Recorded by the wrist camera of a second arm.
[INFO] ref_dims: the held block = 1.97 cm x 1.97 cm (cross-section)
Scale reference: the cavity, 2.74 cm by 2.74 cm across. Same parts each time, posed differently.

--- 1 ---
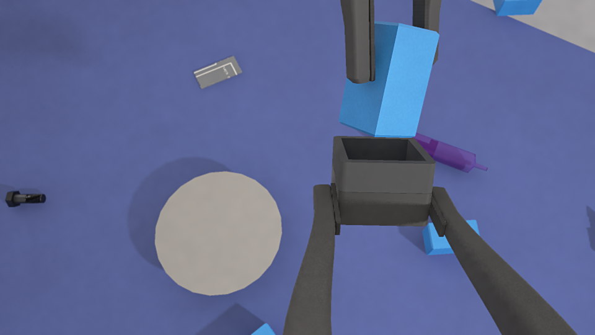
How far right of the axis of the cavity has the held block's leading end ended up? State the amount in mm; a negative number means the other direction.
-2
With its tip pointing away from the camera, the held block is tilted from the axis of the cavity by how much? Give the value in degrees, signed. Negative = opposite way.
-5
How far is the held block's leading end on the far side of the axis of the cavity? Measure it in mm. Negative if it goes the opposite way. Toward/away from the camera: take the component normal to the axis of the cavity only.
-6
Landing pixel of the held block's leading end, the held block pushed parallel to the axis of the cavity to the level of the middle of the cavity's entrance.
[373, 152]
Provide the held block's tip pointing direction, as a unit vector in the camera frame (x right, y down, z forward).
[-0.16, 0.95, 0.27]

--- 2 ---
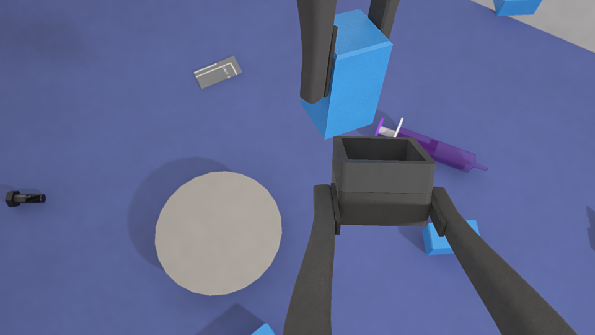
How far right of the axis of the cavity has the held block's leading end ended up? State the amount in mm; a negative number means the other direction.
-18
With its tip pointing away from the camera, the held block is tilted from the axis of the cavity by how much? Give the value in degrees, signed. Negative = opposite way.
32
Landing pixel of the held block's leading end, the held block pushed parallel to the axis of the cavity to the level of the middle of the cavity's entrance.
[333, 146]
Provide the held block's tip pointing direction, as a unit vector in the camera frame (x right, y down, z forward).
[-0.04, 0.61, 0.79]
